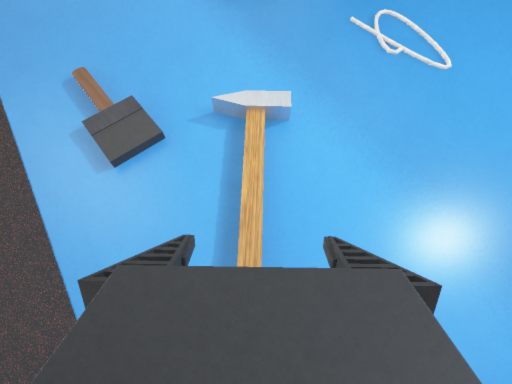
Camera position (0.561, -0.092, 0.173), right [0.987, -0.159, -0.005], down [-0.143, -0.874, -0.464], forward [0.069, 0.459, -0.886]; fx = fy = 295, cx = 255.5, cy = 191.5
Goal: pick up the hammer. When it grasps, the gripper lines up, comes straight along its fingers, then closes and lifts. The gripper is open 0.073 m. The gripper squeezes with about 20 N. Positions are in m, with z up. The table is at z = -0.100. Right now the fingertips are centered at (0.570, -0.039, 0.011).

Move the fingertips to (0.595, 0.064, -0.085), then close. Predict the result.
It swings in the fingers, since they grip too far from its center of mass.

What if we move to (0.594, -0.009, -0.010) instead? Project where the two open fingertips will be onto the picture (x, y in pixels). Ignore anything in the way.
(232, 203) and (338, 205)

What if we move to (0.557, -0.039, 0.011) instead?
(171, 243) and (300, 245)

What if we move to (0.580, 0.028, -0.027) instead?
(211, 172) and (303, 173)

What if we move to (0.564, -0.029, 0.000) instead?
(186, 232) and (305, 233)
